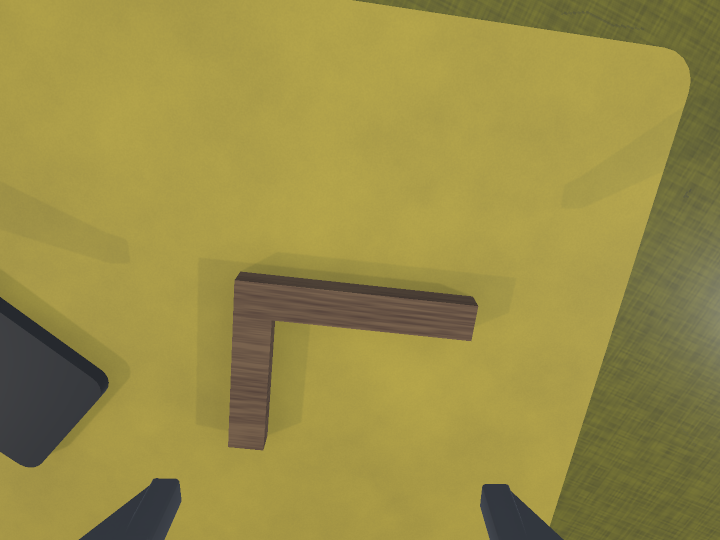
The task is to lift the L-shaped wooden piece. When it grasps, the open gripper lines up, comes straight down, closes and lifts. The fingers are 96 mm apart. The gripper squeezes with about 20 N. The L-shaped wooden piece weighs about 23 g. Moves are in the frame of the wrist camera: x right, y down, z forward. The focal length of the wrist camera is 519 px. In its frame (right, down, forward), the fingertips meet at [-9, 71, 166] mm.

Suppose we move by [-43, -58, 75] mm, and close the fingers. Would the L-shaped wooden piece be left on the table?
Yes

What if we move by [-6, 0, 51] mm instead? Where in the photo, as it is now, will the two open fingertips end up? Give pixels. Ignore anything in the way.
[207, 438] and [436, 442]

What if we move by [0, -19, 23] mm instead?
[202, 410] and [465, 414]

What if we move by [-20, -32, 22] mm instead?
[147, 376] and [412, 381]

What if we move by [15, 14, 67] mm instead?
[265, 458] and [479, 462]

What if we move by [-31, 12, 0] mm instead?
[85, 527] and [385, 532]

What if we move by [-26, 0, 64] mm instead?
[171, 428] and [388, 432]

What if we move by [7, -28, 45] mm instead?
[235, 373] and [471, 377]
